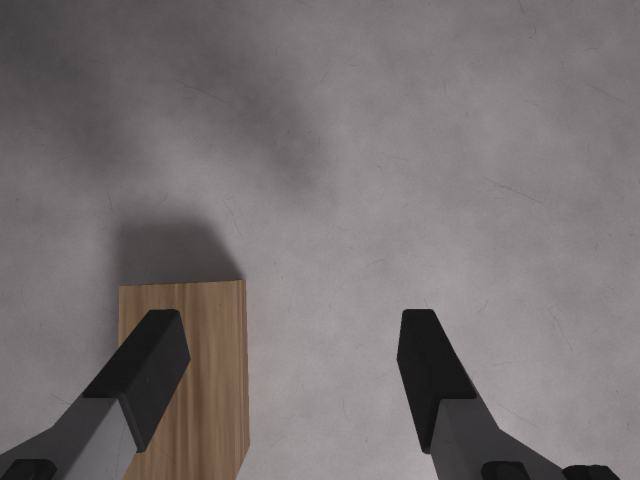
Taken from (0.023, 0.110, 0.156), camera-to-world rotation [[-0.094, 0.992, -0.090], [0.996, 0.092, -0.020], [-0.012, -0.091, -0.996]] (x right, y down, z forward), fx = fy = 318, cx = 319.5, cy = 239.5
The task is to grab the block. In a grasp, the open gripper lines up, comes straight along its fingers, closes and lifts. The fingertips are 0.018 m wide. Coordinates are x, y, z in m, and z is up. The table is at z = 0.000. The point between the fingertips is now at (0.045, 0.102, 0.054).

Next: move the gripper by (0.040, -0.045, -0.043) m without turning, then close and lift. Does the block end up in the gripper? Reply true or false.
true

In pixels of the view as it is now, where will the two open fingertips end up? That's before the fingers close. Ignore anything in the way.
(115, 398) and (266, 398)
